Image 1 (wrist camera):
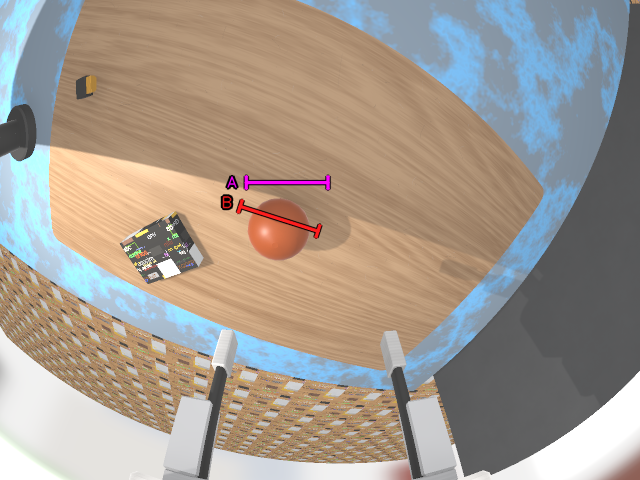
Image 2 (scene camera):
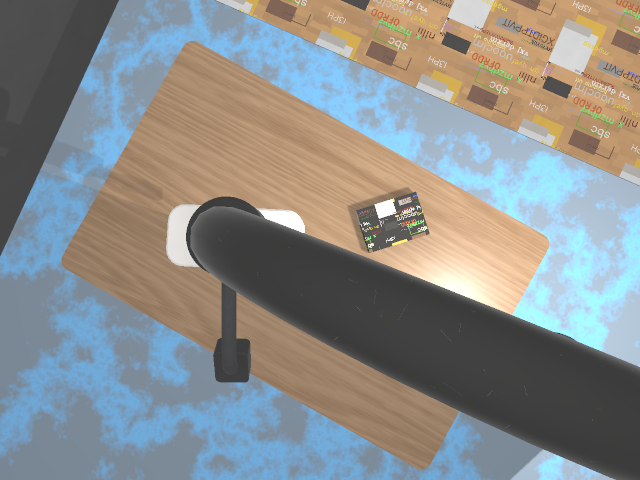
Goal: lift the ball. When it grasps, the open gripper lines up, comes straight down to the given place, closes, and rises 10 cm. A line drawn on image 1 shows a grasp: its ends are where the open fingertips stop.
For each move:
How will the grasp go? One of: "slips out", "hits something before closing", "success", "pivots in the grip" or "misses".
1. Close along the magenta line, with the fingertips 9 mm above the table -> misses
